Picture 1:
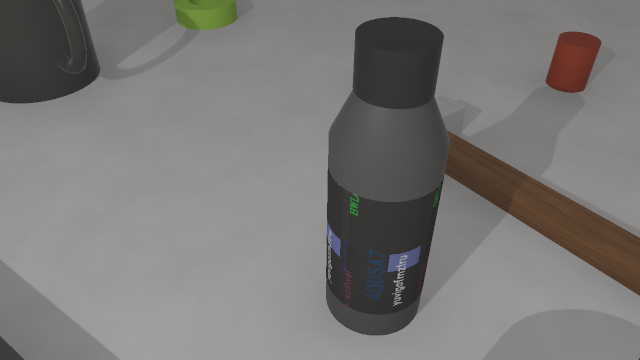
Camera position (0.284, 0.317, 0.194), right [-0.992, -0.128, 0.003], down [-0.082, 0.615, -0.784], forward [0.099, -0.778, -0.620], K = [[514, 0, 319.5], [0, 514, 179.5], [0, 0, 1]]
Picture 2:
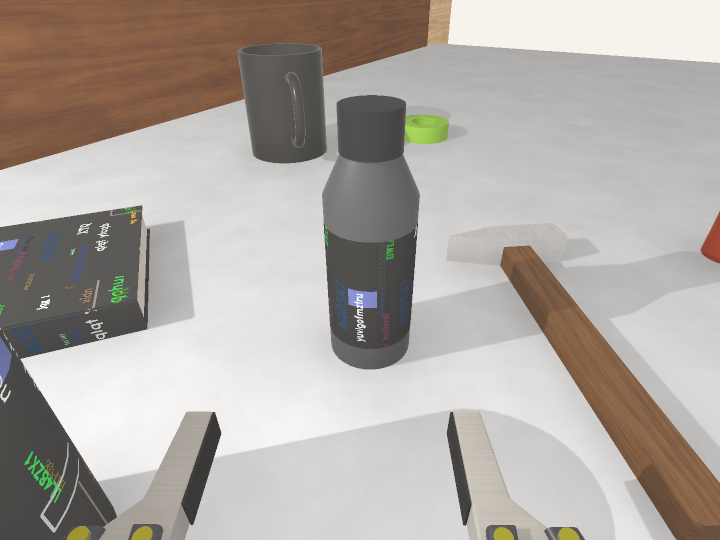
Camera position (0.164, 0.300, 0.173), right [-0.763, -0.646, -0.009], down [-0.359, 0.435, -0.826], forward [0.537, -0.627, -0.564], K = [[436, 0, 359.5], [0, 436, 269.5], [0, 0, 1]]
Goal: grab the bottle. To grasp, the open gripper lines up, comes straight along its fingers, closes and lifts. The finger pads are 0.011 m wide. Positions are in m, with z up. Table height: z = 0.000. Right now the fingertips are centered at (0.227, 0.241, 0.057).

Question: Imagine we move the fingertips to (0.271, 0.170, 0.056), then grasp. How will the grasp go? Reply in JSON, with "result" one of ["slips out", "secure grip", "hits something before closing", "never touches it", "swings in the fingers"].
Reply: {"result": "slips out"}

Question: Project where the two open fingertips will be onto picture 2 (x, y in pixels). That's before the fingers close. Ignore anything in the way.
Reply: (291, 274) and (444, 274)
